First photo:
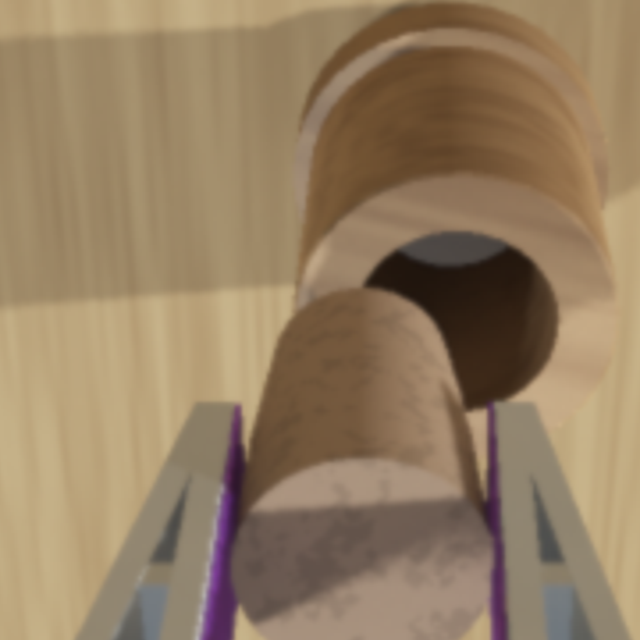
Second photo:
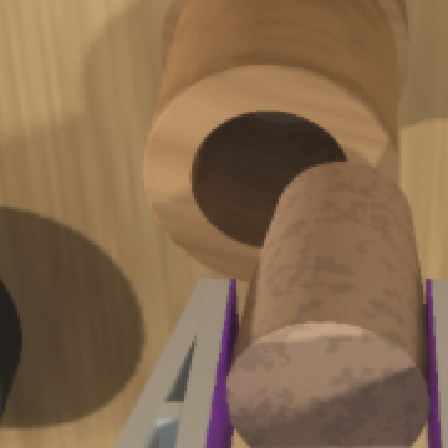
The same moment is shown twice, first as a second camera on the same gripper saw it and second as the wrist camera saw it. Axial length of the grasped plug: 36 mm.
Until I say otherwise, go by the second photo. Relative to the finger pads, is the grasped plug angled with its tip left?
No
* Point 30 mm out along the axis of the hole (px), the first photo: [461, 481]
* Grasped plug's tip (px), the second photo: [344, 220]
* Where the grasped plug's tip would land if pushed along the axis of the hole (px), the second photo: [345, 183]
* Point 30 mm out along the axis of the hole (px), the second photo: [257, 317]
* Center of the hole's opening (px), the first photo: [456, 324]
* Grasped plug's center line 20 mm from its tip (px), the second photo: [335, 315]
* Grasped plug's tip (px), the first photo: [359, 366]
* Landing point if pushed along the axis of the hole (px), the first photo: [362, 323]
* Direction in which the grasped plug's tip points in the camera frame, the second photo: [0.04, -0.61, 0.79]
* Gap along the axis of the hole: 9.1 mm
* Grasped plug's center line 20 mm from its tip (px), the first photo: [361, 471]
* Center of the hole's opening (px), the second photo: [271, 182]
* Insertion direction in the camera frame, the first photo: [0.00, -0.54, 0.84]

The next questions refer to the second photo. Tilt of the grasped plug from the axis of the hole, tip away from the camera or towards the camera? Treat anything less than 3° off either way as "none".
none
